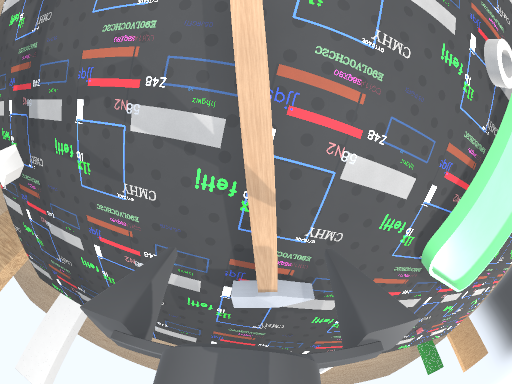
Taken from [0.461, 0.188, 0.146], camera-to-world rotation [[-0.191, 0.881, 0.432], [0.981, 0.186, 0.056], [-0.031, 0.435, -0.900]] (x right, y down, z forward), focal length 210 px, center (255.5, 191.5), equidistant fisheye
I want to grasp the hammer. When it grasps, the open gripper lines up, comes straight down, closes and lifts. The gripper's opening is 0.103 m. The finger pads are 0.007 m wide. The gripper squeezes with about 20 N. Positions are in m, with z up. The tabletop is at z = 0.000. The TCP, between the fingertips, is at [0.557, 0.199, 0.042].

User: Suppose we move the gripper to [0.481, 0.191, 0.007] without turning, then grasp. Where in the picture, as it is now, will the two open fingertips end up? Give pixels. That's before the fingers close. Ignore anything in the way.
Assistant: [186, 131] and [336, 130]

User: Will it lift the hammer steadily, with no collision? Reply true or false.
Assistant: false

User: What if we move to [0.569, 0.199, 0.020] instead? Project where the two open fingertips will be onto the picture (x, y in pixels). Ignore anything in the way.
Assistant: [185, 244] and [313, 245]

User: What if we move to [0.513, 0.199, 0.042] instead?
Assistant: [175, 197] and [349, 196]
